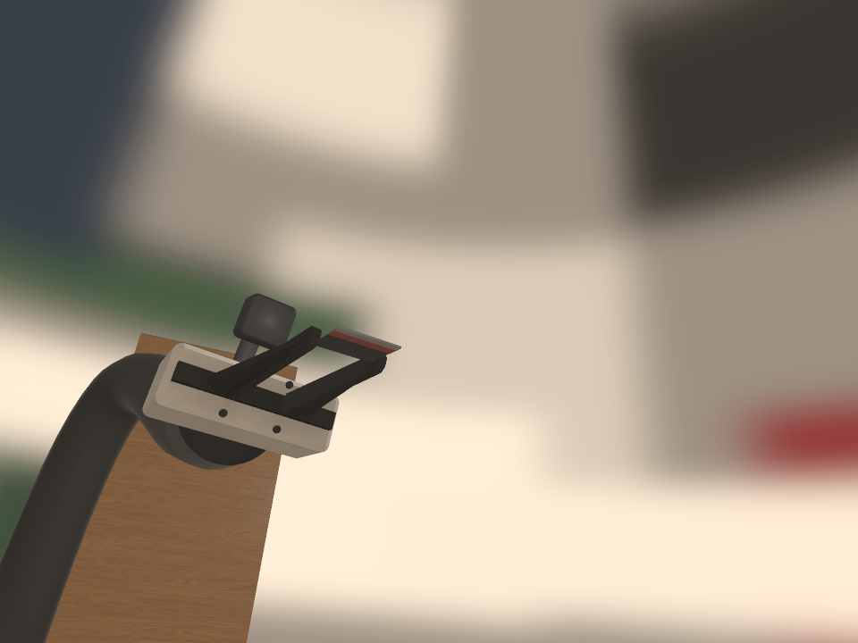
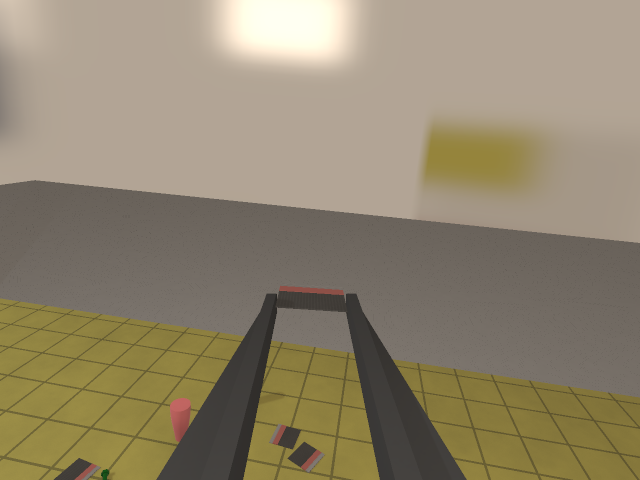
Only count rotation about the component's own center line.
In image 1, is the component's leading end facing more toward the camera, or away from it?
toward
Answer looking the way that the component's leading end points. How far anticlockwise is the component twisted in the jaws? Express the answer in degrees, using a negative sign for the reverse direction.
-4
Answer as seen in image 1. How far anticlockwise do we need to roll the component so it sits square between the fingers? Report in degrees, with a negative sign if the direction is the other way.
-4
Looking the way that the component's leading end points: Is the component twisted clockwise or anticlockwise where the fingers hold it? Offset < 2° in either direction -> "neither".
clockwise
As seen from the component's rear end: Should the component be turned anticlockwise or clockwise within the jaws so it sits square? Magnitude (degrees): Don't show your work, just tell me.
anticlockwise, 4°
